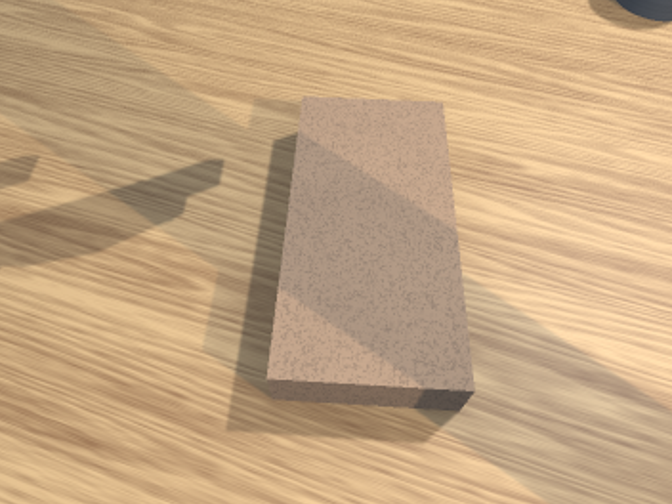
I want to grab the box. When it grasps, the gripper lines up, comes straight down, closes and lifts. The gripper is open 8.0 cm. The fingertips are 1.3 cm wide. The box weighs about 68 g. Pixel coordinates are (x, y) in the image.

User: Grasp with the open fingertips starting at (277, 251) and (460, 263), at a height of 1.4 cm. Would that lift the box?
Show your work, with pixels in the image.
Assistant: Way in: clear.
The fingers overlap it by 1.1 cm from their tips.
Width at the pads: 7.2 cm
Once gripped, the pads press on it head-on.
Weight: about 68 g
Center of mass: (369, 230), 1.5 cm horizontally from the middle of where it's gripped
The pads can hold that.
Answer: Yes
